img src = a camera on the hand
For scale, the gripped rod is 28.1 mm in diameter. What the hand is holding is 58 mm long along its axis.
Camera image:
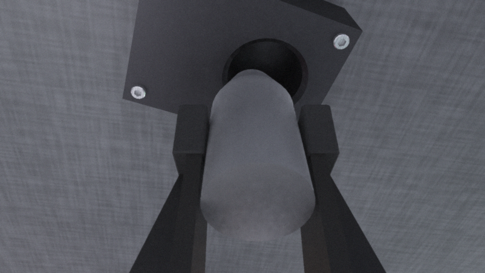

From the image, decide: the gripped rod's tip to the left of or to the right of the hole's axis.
left
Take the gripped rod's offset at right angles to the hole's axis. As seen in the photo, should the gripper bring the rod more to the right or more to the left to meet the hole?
It should bring it more to the right.
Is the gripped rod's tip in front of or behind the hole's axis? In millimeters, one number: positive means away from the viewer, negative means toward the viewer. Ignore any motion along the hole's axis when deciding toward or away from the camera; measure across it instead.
+3.0
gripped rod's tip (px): (251, 89)
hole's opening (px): (265, 80)
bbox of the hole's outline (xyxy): [227, 43, 303, 111]
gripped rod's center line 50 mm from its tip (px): (256, 181)
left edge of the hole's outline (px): (227, 83)
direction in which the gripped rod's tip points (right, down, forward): [0.00, -0.60, 0.80]
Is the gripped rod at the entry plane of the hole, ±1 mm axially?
yes
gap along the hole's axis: 0.4 mm
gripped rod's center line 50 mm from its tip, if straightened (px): (256, 181)
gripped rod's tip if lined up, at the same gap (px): (265, 80)
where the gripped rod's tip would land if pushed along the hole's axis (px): (251, 88)
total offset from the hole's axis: 6.3 mm
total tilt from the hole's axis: 0°
